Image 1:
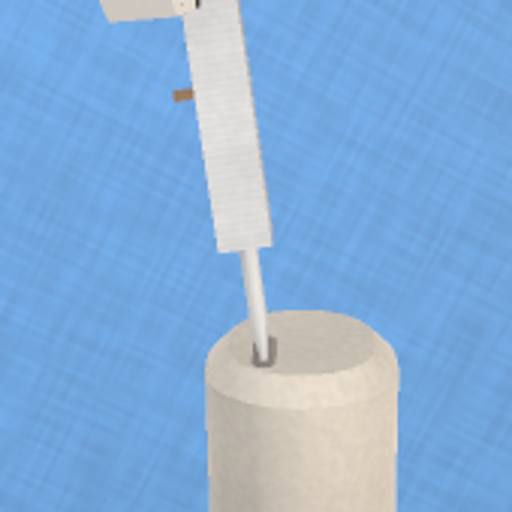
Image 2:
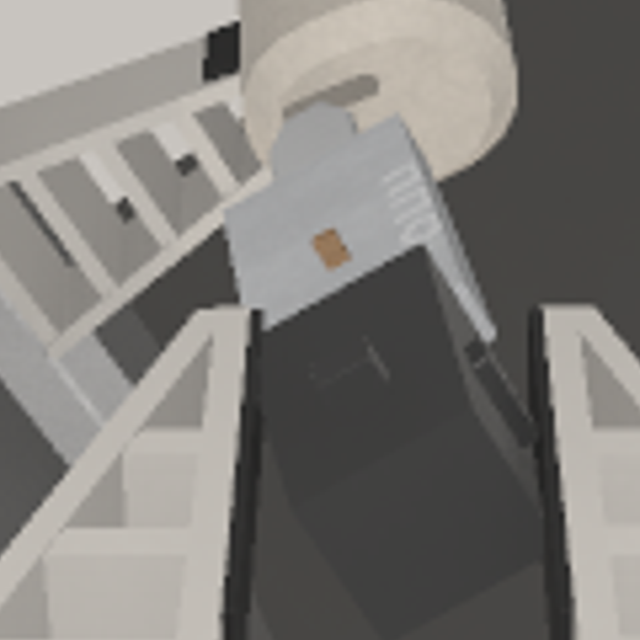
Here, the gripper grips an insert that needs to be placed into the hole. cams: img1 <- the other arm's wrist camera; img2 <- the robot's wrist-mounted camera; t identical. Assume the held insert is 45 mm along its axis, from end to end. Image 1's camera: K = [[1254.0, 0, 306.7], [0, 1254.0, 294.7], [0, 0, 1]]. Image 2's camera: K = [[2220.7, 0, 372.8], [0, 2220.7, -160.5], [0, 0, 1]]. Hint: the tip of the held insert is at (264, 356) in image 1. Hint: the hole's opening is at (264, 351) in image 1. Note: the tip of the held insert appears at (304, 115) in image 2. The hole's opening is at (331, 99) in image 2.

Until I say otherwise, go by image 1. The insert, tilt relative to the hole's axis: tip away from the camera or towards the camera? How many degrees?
towards, 10 deg

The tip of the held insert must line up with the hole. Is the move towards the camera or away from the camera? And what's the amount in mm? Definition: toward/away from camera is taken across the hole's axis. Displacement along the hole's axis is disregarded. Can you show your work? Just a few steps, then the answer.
Image 1: tip at (264, 356), hole at (264, 351)
Image 2: tip at (304, 115), hole at (331, 99)
Let g be the gap along the axis, d the offset away from image 1's camera, and s the offset to the right in image 1
s ≈ 0.0 mm
In image 1 it looks -0.4 mm out along the axis: 0.92 g + 0.38 d = -0.4
In image 2 it looks -1.9 mm across the axis (right is positive): 0.92 d + 0.39 s = -1.9
Solving: g = 0.4 mm, d = -2.1 mm
Final answer: away, 2.1 mm

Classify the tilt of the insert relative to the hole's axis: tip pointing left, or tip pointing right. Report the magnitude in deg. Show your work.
Tip at (264, 356)
20 mm back along its center line: (228, 117)
If it were straight, that would be at (260, 119)
The difference has a component of 32.4 px left
At about 12.6 px/mm, that's 32.4 / 12.6 = 2.6 mm
Its tail end leans asin(2.6 / 20) = 7° that way, so its tip points right
Final answer: right, 7 deg

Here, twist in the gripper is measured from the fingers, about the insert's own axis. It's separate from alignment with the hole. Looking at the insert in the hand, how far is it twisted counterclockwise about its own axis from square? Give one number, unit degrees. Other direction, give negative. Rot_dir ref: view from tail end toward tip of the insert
28
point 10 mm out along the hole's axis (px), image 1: (262, 239)
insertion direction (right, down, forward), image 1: [0.00, 0.94, 0.34]
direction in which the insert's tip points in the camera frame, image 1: [0.14, 0.97, 0.18]
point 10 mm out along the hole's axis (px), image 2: (339, 196)
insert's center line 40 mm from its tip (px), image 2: (410, 470)
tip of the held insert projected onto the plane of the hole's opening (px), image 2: (304, 111)
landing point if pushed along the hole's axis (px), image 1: (264, 360)

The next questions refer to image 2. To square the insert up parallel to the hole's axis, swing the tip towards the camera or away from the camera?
towards

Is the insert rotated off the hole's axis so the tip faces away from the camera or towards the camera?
away
